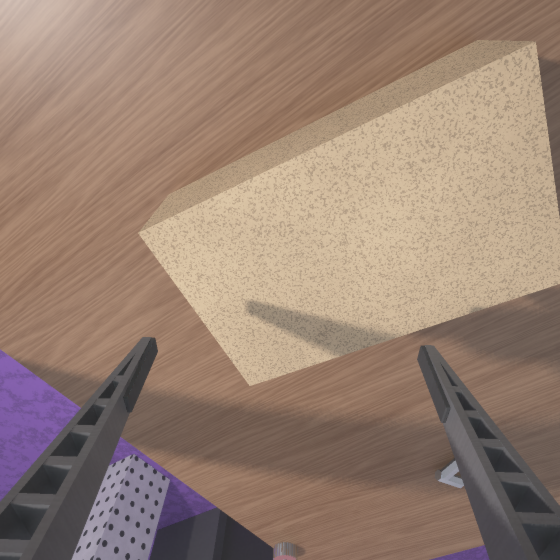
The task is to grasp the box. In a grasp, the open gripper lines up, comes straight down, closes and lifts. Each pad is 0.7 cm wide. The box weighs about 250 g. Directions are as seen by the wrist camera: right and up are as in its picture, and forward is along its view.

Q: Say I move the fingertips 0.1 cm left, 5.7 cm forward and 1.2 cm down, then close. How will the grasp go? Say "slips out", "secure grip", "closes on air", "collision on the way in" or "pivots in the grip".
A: closes on air
